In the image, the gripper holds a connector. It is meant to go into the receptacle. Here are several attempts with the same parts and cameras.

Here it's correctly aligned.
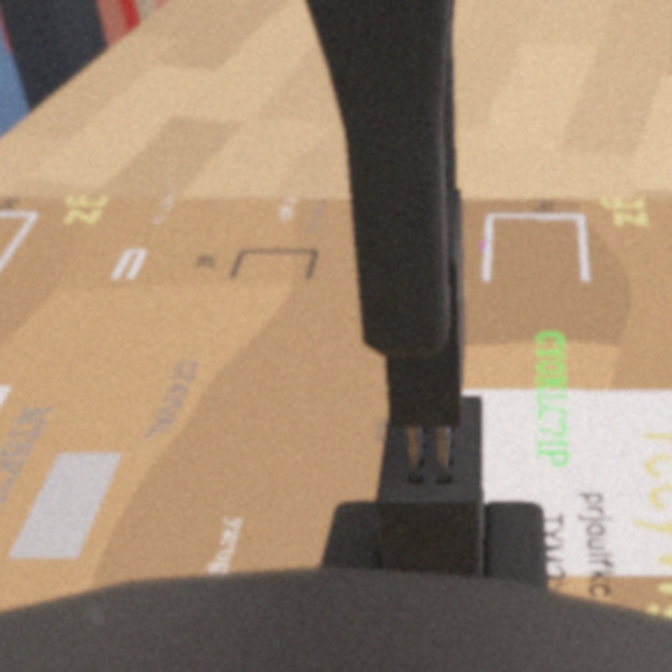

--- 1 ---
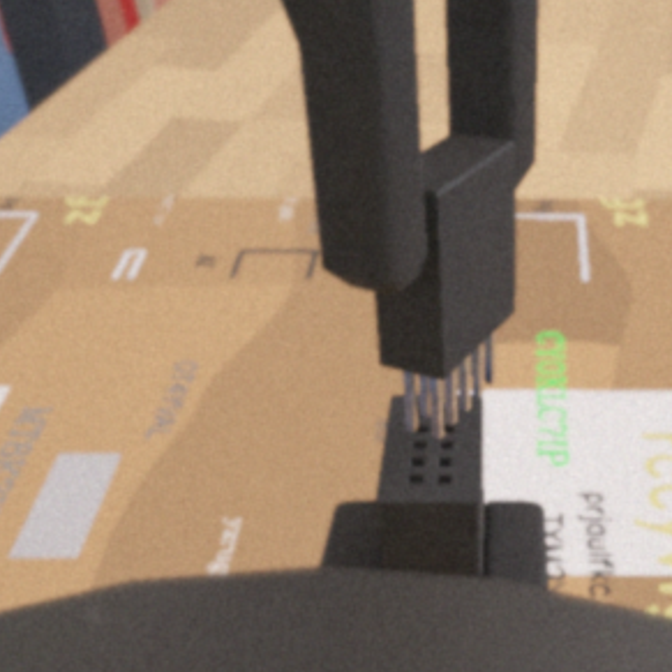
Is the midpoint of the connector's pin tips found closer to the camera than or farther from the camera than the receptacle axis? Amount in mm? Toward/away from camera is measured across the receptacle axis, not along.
1.2 mm closer
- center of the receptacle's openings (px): (432, 444)
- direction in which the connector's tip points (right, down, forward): [0.00, 0.85, 0.53]
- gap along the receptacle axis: 5.2 mm

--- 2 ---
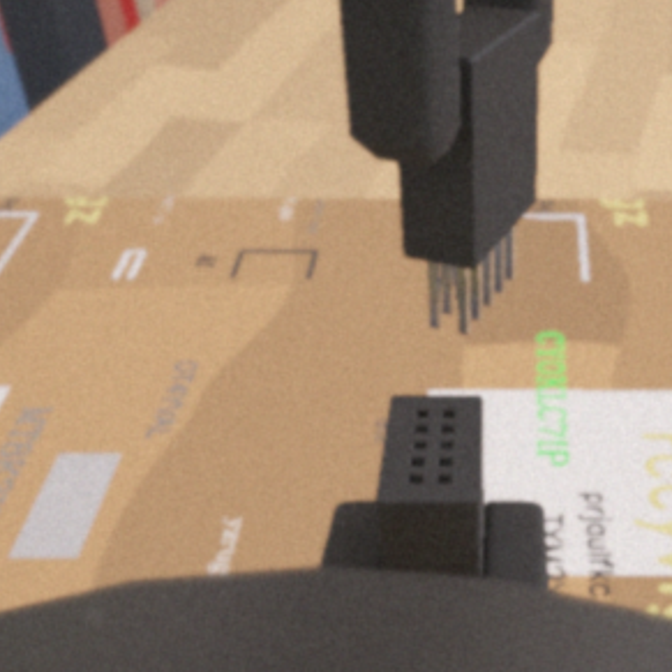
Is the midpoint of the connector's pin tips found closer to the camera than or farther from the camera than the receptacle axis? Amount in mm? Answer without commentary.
0.5 mm closer
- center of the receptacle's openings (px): (432, 444)
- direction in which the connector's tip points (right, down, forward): [0.00, 0.82, 0.57]
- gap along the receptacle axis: 15.3 mm

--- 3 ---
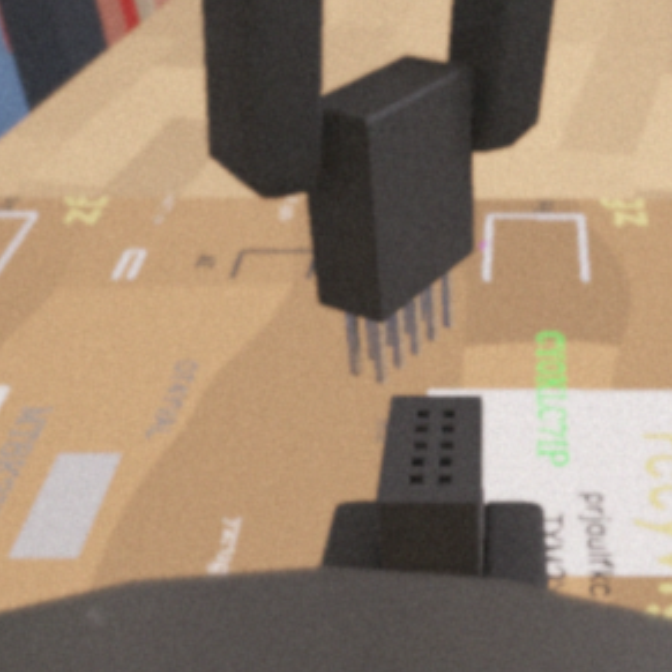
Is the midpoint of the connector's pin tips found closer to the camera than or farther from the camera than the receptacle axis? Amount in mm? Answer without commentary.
2.9 mm closer
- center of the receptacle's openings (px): (432, 444)
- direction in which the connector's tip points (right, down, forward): [0.00, 0.81, 0.58]
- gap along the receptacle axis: 12.4 mm

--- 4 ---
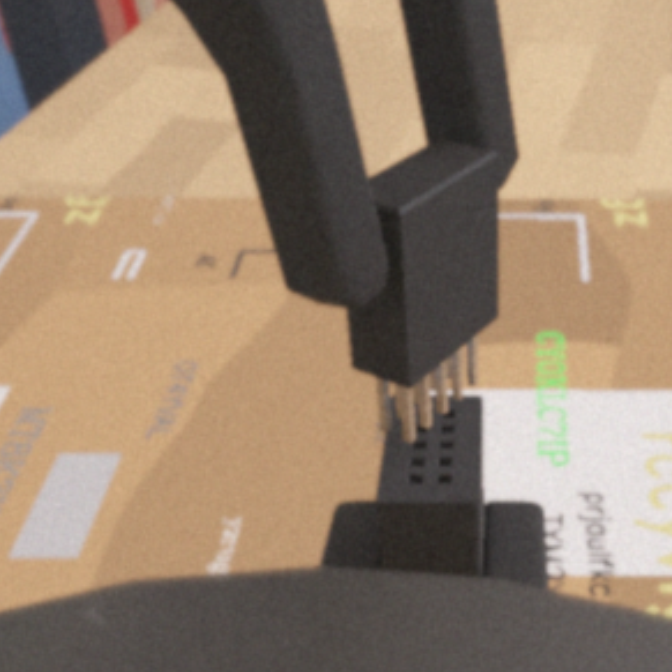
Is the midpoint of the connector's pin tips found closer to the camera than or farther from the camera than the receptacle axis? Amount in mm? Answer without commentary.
0.2 mm closer
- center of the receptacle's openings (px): (432, 444)
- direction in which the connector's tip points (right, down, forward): [0.00, 0.81, 0.58]
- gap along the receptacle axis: 4.4 mm

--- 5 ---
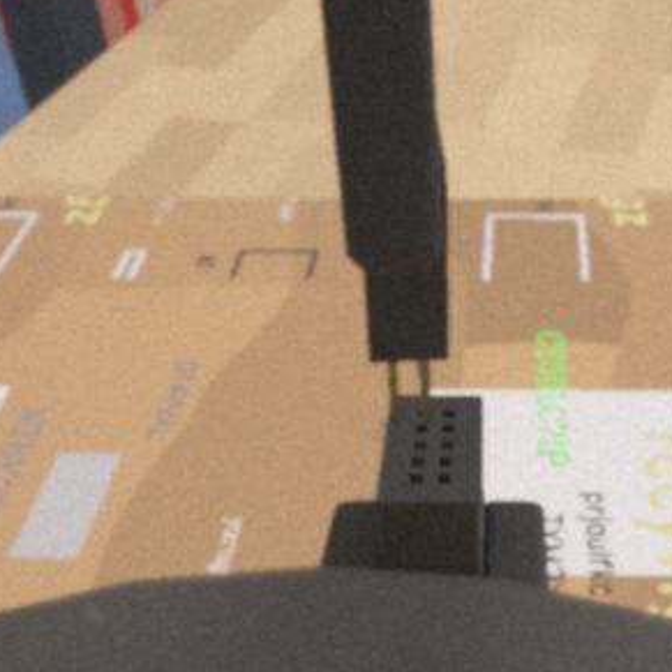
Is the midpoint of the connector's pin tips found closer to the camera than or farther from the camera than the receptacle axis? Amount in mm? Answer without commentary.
5.1 mm closer
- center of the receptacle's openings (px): (432, 444)
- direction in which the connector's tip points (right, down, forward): [-0.02, 0.81, 0.58]
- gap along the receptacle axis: 10.1 mm

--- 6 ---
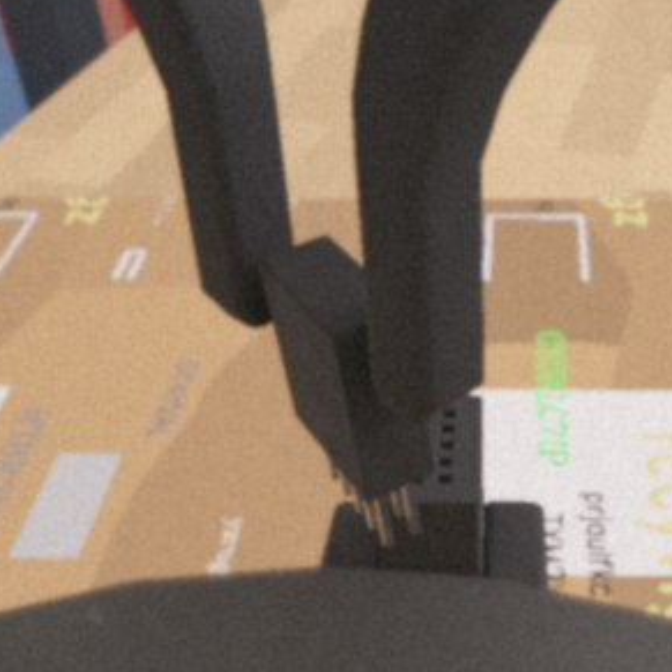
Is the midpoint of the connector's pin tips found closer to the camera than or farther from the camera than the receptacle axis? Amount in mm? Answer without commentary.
8.5 mm closer
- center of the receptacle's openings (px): (432, 444)
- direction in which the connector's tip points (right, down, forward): [0.07, 0.77, 0.63]
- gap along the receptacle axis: 0.4 mm

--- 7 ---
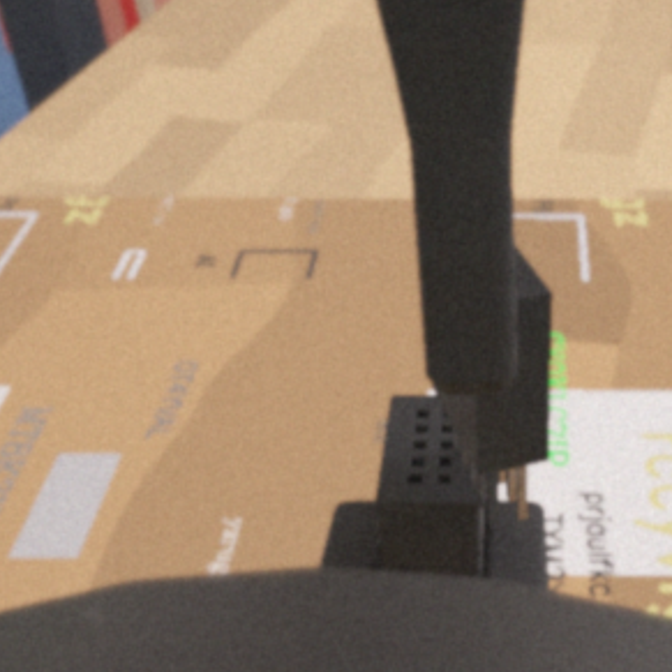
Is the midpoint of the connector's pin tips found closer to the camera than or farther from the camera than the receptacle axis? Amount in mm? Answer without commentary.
6.4 mm closer
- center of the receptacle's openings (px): (432, 444)
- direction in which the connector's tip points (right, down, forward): [0.01, 0.81, 0.58]
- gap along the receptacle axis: 0.2 mm
